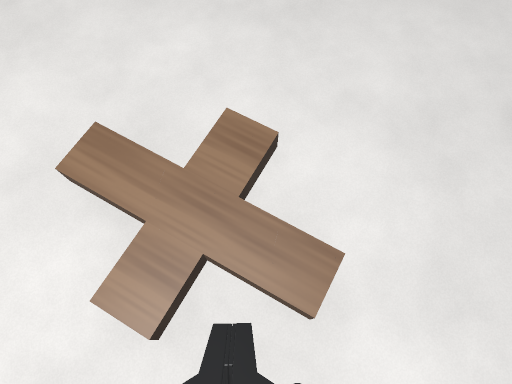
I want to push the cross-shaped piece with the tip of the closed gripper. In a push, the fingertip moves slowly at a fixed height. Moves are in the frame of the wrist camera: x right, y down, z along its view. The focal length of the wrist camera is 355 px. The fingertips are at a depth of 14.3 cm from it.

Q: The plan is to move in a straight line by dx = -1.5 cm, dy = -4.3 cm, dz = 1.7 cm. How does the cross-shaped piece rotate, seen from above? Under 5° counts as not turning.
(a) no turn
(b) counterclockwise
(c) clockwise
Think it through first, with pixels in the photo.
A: The push goes from (233, 344) to (201, 233).
In the photo, it goes mostly up.
The center of mass is at (195, 214).
The push's line passes through the center of mass.
Pushing up, through the center of mass, slides it with almost no turn.
Answer: a

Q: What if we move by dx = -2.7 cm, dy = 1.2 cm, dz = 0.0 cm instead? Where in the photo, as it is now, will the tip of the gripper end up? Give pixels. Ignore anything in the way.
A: (165, 373)

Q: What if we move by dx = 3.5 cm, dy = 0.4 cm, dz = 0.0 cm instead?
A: (320, 353)
